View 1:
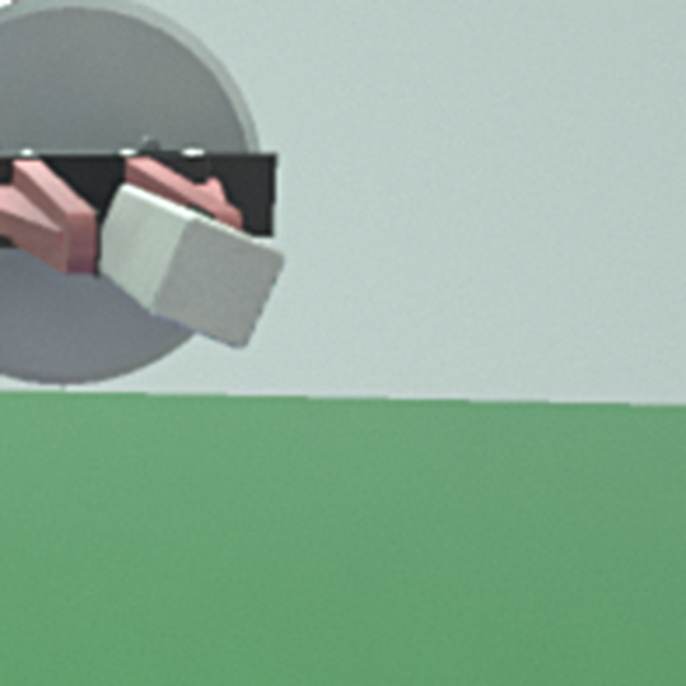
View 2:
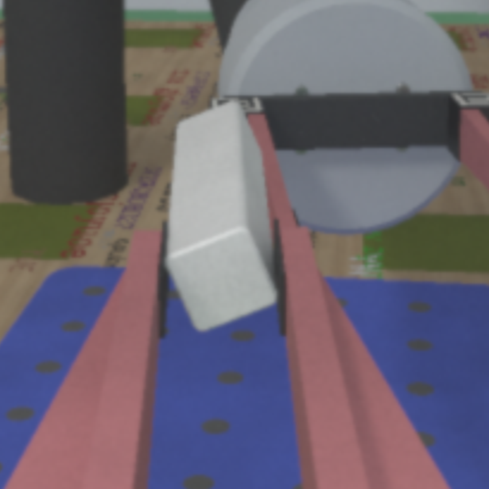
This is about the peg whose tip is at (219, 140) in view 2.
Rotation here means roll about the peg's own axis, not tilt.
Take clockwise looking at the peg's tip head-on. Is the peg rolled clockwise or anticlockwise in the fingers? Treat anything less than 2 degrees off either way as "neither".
Clockwise
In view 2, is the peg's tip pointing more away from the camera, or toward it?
Away
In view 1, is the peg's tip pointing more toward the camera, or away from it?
Toward
